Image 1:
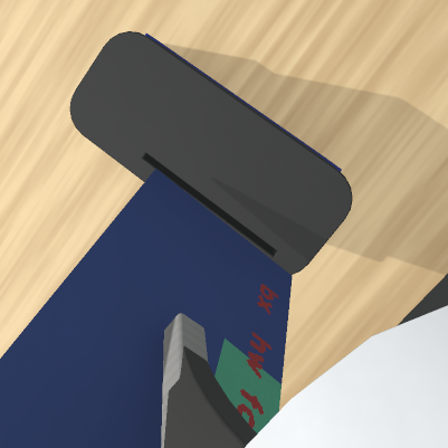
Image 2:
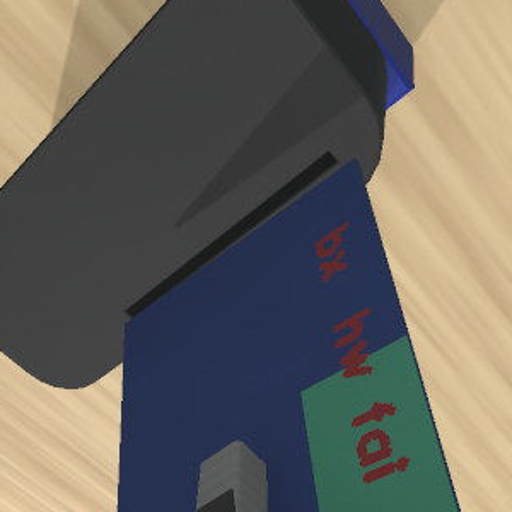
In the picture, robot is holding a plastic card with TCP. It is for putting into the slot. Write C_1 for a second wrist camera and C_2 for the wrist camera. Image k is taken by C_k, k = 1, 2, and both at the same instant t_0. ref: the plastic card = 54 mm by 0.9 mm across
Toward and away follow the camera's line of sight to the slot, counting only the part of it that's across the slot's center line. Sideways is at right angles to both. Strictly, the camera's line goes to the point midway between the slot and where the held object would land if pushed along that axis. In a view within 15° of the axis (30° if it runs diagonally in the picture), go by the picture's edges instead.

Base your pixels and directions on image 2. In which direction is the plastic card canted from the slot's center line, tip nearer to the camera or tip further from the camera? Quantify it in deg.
Nearer, 7 deg
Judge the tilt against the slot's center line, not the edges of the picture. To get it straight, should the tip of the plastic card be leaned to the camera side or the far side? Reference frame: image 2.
Lean it 7° to the far side.
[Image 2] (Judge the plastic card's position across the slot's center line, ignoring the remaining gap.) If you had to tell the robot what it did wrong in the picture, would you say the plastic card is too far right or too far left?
I'd say it's too far right.
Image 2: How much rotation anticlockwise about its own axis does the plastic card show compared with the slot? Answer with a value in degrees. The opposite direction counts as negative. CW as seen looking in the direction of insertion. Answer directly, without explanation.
-3
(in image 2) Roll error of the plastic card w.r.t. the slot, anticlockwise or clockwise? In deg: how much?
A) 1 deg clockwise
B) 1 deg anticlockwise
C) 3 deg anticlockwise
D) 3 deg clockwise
D
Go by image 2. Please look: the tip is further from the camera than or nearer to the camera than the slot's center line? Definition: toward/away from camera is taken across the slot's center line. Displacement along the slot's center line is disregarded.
Nearer
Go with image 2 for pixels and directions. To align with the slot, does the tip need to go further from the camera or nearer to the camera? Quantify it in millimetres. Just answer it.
Further, 5.7 mm
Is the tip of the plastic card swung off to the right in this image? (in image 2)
No.
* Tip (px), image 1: (222, 221)
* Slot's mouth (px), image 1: (208, 203)
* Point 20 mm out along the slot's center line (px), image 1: (202, 221)
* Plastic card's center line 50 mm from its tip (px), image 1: (167, 362)
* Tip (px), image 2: (228, 250)
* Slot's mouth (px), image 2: (218, 245)
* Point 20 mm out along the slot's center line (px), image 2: (193, 302)
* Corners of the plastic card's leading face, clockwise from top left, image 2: (129, 319), (347, 161), (351, 165), (133, 321)
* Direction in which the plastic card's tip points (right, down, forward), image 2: [-0.09, -0.80, 0.59]
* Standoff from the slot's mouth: 9.6 mm
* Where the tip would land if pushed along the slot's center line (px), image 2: (239, 225)
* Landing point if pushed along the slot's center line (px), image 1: (223, 212)
